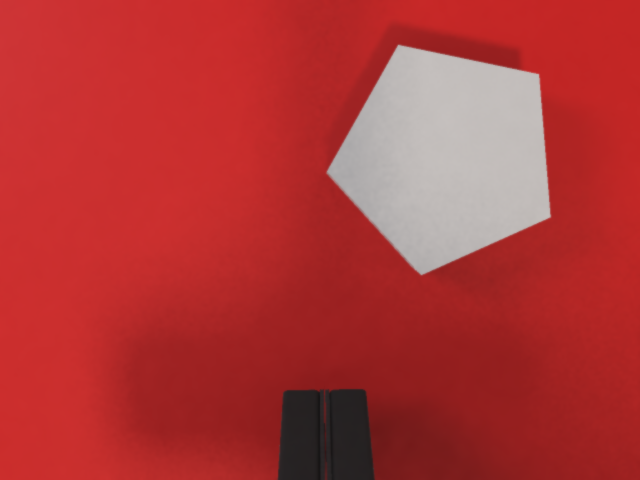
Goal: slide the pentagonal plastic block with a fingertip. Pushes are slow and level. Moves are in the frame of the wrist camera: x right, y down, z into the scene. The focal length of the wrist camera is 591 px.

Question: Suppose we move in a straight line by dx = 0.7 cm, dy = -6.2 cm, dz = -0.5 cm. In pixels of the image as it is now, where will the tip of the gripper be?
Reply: (355, 160)

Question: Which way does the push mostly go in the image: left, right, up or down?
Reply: up

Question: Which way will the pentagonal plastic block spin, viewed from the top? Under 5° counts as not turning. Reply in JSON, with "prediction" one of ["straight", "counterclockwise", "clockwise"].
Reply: {"prediction": "clockwise"}
